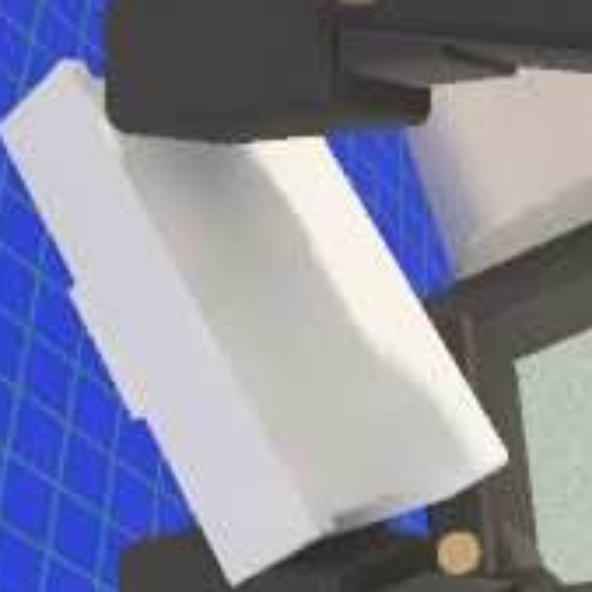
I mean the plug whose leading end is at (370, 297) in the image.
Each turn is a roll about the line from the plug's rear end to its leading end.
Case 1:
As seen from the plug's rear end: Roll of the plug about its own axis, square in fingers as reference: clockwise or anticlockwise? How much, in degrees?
anticlockwise, 32°
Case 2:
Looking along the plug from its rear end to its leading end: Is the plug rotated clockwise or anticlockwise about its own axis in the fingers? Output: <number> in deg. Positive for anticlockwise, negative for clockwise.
32
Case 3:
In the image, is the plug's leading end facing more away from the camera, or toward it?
away
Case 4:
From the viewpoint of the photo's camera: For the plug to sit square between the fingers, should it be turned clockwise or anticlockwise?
clockwise
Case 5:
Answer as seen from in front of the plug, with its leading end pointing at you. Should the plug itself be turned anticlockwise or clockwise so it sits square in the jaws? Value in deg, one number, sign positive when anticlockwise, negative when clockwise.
32
